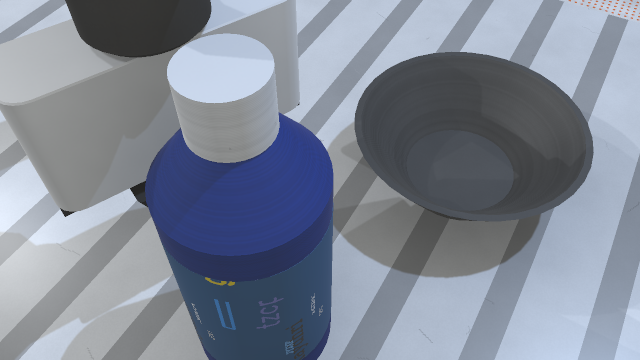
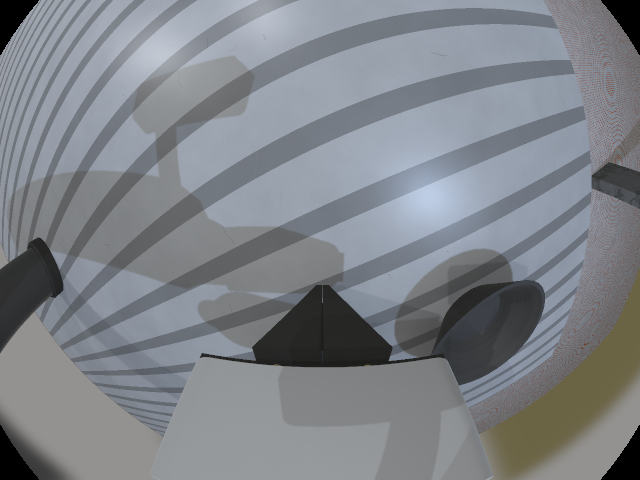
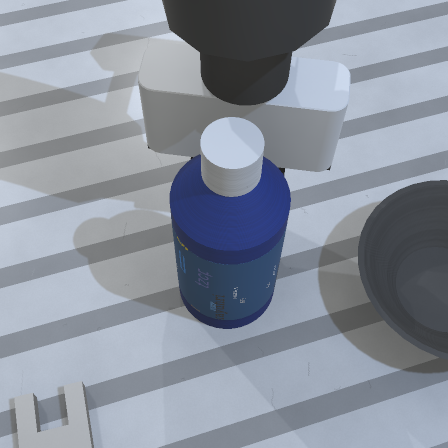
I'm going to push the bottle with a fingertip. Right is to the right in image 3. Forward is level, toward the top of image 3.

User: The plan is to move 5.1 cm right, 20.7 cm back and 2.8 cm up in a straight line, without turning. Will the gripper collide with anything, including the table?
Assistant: Yes.
